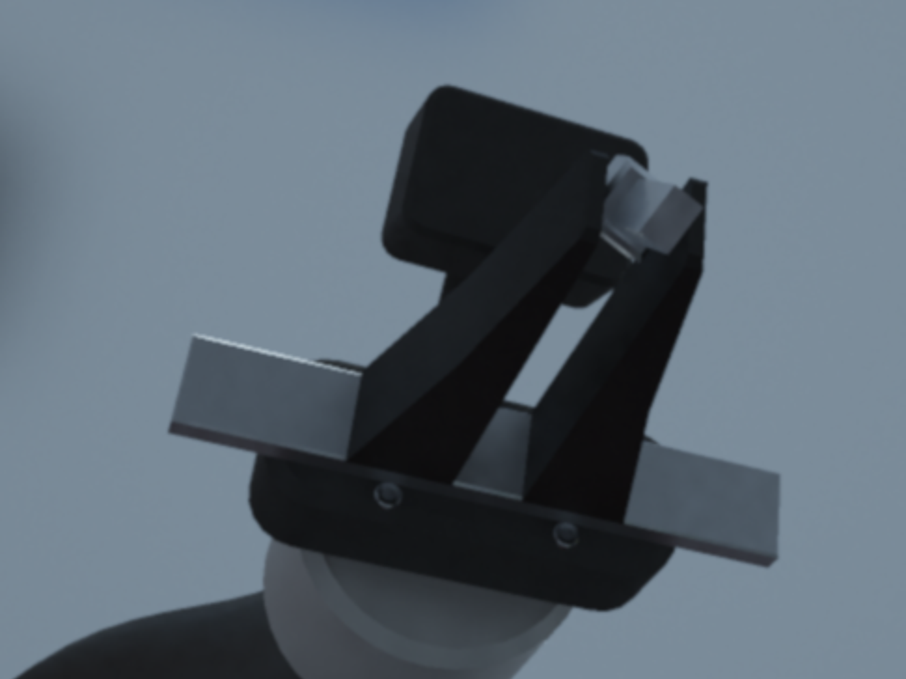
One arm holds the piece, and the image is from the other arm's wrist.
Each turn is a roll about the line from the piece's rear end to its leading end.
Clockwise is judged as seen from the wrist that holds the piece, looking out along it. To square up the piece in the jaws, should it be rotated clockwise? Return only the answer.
yes
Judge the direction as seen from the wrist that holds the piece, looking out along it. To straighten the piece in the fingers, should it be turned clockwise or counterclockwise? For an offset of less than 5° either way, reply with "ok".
clockwise
